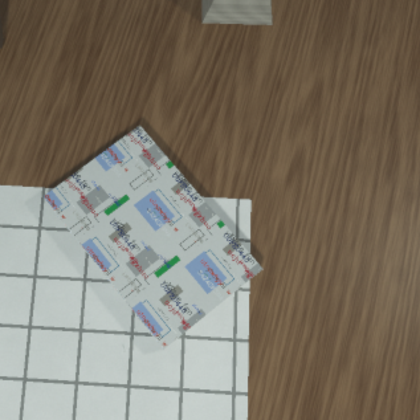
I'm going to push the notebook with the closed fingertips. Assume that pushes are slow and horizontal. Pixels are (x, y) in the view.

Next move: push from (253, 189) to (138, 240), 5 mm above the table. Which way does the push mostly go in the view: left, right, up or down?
left

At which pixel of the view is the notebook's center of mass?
(151, 234)

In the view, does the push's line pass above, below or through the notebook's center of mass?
Through it

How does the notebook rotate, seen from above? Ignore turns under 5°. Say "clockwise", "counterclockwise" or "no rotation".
no rotation
